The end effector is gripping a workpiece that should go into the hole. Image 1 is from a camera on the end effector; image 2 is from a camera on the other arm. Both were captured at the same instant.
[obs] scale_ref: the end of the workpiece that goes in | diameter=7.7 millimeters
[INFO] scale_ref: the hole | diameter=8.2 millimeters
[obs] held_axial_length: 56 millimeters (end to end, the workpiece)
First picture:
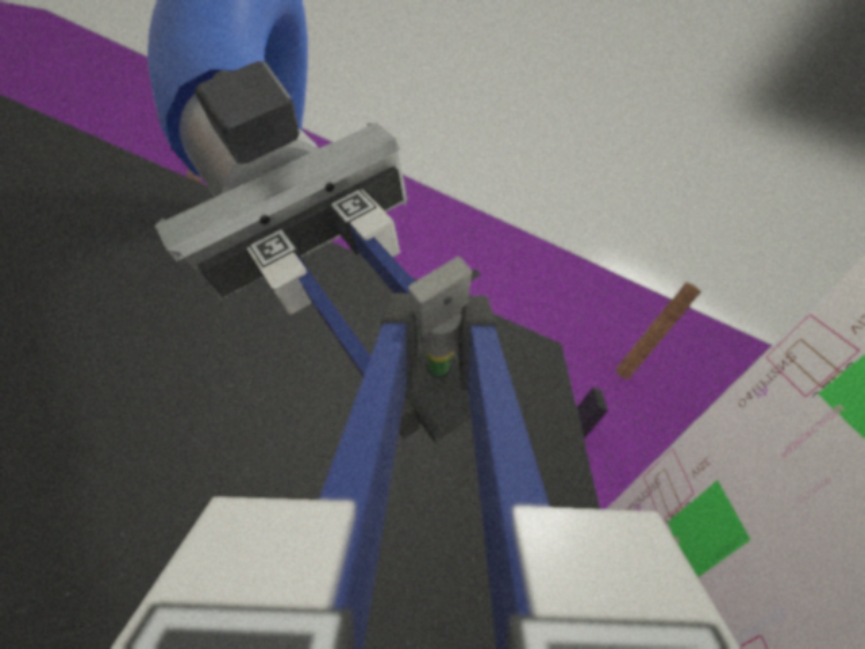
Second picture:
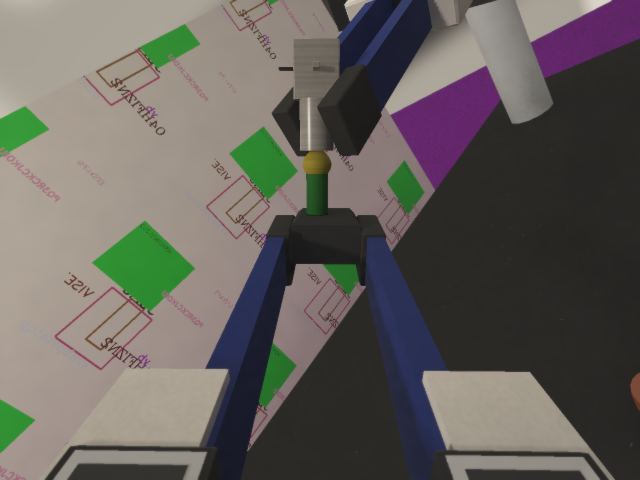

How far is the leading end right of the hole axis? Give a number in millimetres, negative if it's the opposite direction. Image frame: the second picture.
-0.1

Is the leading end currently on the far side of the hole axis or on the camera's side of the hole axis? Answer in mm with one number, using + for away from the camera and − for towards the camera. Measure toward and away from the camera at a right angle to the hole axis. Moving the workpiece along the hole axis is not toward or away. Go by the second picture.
-0.2
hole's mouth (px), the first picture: (438, 366)
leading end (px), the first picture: (438, 366)
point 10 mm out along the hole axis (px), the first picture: (439, 355)
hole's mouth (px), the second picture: (317, 214)
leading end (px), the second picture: (317, 213)
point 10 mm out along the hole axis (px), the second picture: (317, 186)
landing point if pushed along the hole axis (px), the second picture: (317, 214)
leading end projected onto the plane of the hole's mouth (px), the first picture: (438, 366)
